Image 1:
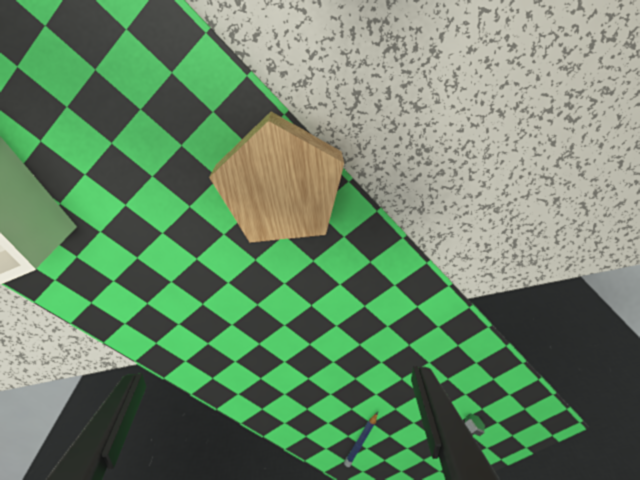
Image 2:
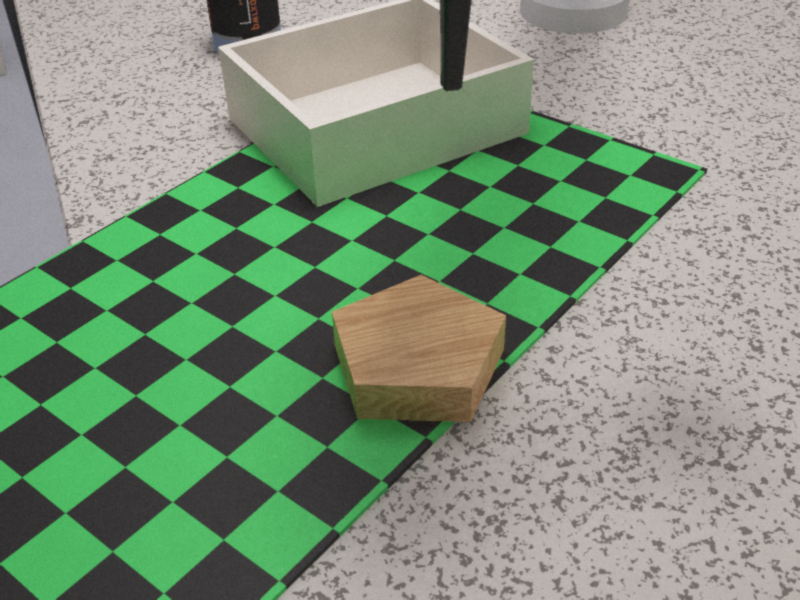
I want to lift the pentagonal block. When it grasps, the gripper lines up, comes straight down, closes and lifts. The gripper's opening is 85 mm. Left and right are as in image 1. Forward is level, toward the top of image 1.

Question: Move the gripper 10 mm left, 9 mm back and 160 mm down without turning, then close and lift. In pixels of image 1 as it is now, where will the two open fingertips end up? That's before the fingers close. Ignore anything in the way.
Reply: (213, 193) and (342, 192)

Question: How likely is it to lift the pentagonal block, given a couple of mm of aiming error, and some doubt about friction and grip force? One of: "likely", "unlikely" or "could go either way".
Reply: likely

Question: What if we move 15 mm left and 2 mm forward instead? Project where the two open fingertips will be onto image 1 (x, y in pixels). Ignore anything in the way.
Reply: (96, 376) and (366, 369)

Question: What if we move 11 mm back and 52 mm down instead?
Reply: (189, 301) and (382, 297)

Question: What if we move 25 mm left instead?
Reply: (63, 381) and (333, 374)

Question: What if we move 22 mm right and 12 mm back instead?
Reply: (220, 402) and (473, 395)

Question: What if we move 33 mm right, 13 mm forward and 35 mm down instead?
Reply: (258, 278) and (482, 274)

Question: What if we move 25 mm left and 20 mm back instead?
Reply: (83, 421) and (333, 414)

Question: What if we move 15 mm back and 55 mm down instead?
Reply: (192, 303) and (380, 300)

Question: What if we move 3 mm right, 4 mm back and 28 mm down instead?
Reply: (179, 326) and (402, 321)
